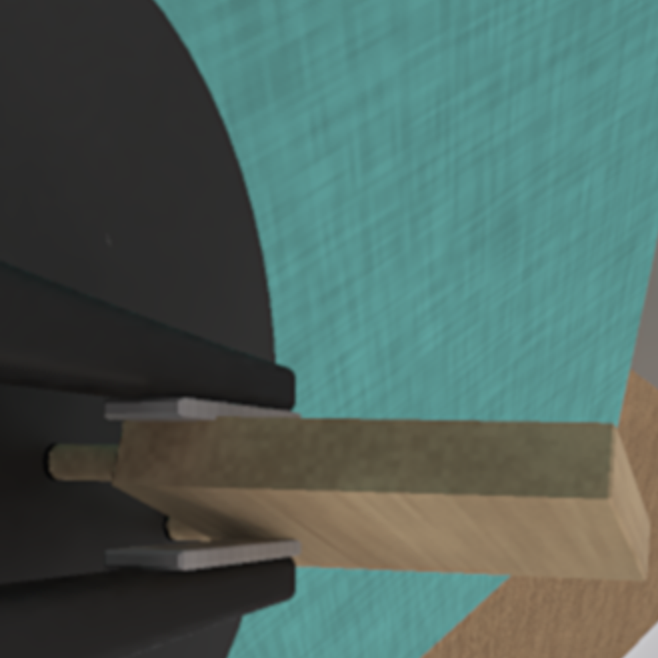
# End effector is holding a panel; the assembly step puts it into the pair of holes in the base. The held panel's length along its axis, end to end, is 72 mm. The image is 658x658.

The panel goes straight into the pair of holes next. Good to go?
Yes. It's lined up and straight, so push it straight in.
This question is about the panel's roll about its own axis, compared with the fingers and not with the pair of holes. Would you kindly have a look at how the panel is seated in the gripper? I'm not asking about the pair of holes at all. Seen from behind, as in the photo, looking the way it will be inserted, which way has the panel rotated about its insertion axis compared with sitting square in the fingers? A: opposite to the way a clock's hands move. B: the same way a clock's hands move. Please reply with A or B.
B
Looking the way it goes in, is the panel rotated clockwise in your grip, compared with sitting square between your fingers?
Yes
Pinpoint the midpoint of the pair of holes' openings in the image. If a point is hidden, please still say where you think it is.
[118, 496]
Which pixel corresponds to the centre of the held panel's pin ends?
[119, 496]
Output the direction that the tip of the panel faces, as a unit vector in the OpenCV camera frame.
[-0.98, -0.03, 0.18]
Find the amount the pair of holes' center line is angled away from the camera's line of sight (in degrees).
59°
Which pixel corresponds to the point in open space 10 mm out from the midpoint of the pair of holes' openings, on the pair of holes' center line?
[184, 497]
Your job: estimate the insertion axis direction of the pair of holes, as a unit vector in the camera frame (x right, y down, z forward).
[-0.98, -0.02, 0.18]
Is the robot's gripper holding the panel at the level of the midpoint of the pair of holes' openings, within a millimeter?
Yes
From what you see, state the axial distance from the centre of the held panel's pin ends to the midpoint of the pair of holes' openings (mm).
0 mm
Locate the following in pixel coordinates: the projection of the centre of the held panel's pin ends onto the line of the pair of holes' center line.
[119, 496]
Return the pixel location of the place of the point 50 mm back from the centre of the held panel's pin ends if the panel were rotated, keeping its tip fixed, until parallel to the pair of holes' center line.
[465, 504]
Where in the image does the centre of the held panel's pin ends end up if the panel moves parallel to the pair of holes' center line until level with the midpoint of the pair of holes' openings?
[118, 496]
